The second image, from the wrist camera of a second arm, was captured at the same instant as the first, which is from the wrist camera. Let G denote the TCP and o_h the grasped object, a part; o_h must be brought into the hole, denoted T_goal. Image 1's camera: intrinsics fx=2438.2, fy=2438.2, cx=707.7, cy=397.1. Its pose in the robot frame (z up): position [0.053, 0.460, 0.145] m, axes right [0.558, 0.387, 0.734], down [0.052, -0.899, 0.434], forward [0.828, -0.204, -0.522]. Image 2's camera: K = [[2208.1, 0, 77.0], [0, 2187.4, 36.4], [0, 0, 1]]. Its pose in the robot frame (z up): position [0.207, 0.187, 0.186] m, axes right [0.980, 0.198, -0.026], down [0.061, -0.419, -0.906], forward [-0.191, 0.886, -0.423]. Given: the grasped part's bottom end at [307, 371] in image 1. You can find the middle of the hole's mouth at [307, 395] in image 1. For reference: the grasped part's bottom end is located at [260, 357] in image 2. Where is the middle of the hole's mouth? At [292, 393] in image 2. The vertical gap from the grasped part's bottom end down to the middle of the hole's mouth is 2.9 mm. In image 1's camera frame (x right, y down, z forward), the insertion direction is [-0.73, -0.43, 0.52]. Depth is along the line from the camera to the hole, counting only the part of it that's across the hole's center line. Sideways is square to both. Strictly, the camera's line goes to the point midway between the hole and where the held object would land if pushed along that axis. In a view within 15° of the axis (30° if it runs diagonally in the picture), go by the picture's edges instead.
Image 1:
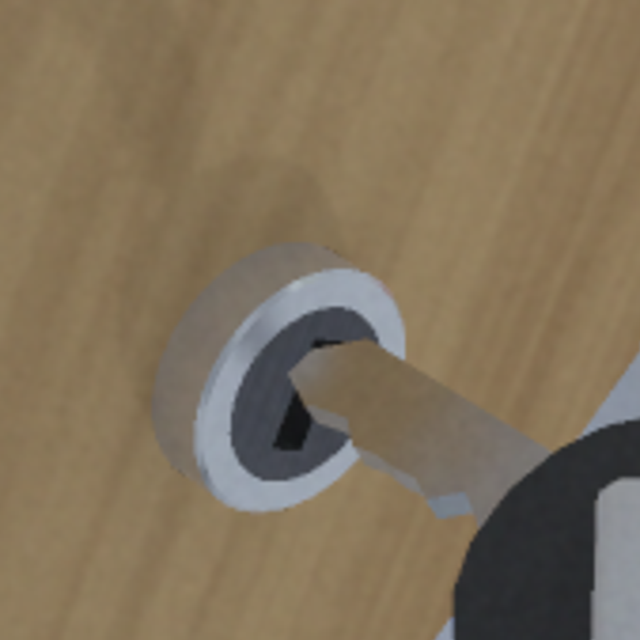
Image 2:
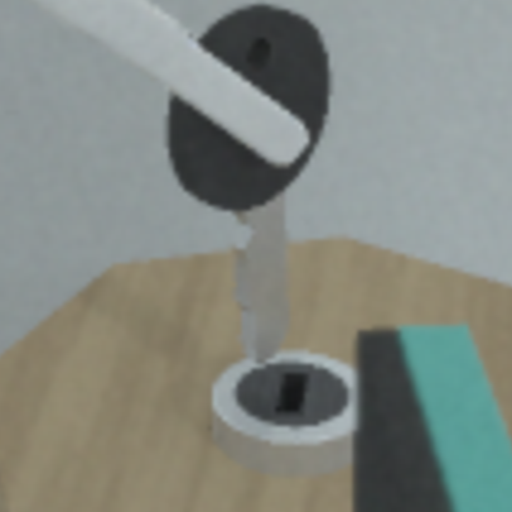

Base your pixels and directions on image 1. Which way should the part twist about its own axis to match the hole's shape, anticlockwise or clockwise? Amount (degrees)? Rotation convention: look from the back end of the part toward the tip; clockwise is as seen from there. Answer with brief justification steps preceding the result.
Across its tip, its midline runs from [295, 383] to [319, 359]
Matched to the hole, that would run from [301, 387] to [313, 356]
So it's rolled about 36° clockwise
=> anticlockwise, 36°
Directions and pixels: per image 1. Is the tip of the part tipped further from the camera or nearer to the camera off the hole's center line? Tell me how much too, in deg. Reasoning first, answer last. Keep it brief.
If it were straight, the part would be seen about 50° from end-on
It's seen about 47° from end-on
Its back end leans 50 - 47 = 3° nearer to the camera, so its tip points further from the camera
=> further, 3°
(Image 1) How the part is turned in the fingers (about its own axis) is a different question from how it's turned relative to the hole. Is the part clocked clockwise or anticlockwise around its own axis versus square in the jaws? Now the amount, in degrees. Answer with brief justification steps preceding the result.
Across its tip, its midline runs from [295, 383] to [319, 359]
Square in the fingers, that would run from [293, 378] to [320, 365]
So it's rolled about 24° anticlockwise
=> anticlockwise, 24°
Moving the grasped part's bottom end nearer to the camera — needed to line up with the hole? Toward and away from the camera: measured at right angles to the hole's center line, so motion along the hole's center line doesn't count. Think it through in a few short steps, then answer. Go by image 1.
Image 1: tip at [307, 371], hole at [307, 395]
Image 2: tip at [260, 357], hole at [292, 393]
Let g be the gap along the axis, d the offset away from image 1's camera, and s the offset downward in image 1
s ≈ -1.4 mm
In image 1 it looks -0.9 mm out along the axis: 0.77 g + 0.63 d = -0.9
In image 2 it looks 4.3 mm out along the axis: 0.83 g - 0.24 d - 0.51 s = 4.3
Solving: g = 2.9 mm, d = -5.0 mm
=> no
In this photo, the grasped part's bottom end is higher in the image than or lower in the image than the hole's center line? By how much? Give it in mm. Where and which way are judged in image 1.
higher, 1.4 mm
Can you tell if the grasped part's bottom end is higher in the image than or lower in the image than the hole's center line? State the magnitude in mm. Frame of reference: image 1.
higher, 1.4 mm
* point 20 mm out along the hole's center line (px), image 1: [496, 521]
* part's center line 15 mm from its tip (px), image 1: [446, 461]
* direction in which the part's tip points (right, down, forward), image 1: [-0.72, -0.41, 0.57]
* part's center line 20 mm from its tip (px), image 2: [255, 214]
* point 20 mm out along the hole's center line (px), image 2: [294, 253]
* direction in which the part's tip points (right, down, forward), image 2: [0.07, 0.92, 0.39]
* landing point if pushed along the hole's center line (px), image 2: [260, 377]
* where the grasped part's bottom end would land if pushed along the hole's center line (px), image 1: [280, 354]
